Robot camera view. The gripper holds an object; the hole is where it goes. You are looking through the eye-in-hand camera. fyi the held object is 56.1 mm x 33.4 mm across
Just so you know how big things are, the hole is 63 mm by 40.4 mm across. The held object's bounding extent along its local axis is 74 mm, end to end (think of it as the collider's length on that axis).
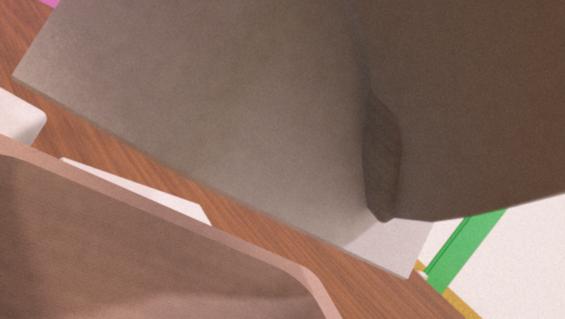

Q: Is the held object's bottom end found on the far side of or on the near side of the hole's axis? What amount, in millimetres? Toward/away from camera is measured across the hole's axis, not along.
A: 0.3 mm to the near side
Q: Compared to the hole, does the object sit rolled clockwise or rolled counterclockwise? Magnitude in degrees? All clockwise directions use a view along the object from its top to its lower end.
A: 25 deg counterclockwise
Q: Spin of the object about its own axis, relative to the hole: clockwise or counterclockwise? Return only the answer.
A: Counterclockwise
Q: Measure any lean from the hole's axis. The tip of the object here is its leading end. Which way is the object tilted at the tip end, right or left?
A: Right
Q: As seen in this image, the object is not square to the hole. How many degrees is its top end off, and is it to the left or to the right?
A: 7 degrees, to the left
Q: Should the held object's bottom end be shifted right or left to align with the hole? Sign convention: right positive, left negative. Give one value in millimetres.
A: 0.5
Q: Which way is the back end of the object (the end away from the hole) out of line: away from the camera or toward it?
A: Away from the camera
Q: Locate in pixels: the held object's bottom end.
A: (247, 199)
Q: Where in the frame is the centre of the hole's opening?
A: (184, 295)
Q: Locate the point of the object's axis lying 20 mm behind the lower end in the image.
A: (315, 73)
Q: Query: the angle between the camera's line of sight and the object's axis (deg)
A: 89
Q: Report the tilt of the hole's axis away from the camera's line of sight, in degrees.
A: 61
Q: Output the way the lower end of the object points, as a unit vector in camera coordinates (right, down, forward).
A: [-0.46, 0.88, -0.15]
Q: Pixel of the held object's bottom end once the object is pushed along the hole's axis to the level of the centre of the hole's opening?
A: (180, 294)
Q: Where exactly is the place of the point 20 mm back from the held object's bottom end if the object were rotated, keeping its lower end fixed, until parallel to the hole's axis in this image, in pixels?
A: (332, 78)
